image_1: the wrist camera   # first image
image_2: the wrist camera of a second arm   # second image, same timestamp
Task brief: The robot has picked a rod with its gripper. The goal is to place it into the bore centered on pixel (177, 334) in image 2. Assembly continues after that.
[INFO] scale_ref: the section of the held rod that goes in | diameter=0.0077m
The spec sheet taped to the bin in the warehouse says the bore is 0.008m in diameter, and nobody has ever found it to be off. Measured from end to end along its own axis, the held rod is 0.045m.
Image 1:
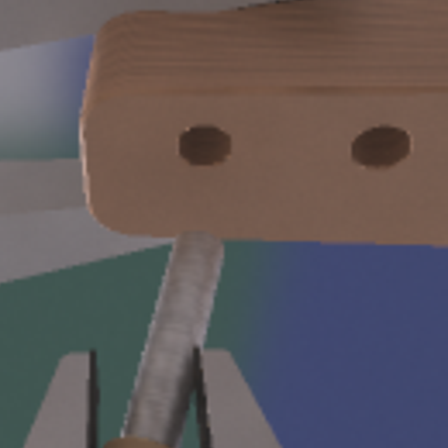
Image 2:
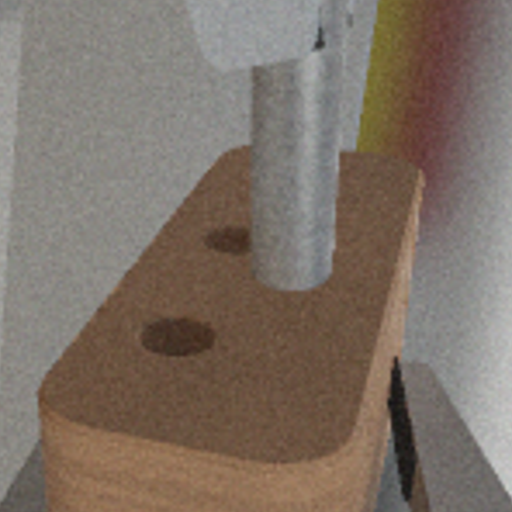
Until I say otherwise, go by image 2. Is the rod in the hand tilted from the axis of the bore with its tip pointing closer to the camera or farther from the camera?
farther

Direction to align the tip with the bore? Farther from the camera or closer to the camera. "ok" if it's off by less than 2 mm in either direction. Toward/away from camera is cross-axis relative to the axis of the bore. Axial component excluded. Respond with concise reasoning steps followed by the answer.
Image 2: tip at (290, 267), bore at (177, 334)
Image 1: tip at (198, 247), bore at (204, 147)
Let g be the gap along the axis, d the offset away from image 2's camera, and s the offset to the right in image 2
s ≈ 11.2 mm
In image 2 it looks 6.5 mm out along the axis: 0.86 g + 0.51 d - 0.03 s = 6.5
In image 1 it looks 0.0 mm across the axis (right is positive): 0.97 d + 0.26 s = 0.0
Solving: g = 9.7 mm, d = -3.0 mm
Answer: farther

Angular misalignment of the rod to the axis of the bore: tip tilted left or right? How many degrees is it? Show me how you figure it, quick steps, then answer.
Tip at (290, 267)
20 mm back along its center line: (297, 72)
If it were straight, that would be at (303, 61)
The difference has a component of 7.4 px left
At about 11.9 px/mm, that's 7.4 / 11.9 = 0.6 mm
Its tail end leans asin(0.6 / 20) = 2° that way, so its tip points right
Answer: 2° right

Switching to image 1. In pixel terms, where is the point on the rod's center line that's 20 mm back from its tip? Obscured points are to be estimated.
(172, 352)

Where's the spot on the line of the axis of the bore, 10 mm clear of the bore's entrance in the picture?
(201, 194)

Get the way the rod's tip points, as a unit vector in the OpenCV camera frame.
[0.31, -0.75, 0.59]

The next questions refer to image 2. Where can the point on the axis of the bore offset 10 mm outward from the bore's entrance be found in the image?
(176, 249)

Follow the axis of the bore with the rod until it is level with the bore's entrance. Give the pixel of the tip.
(285, 353)

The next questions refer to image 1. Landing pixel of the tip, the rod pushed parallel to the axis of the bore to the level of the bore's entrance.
(201, 202)

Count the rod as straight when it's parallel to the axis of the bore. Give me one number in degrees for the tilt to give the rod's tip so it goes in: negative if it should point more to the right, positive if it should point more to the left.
+8°

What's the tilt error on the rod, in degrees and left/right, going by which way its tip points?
8° right

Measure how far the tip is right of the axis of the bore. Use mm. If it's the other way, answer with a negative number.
0.0

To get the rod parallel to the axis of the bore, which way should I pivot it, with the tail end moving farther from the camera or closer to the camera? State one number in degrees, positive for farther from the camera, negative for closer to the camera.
0
